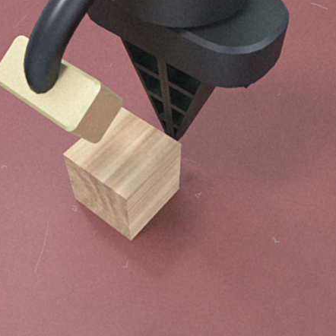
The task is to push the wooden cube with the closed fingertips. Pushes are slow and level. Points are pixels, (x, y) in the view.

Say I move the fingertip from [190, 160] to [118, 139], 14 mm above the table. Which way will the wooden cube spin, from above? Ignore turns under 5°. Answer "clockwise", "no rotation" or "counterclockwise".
counterclockwise
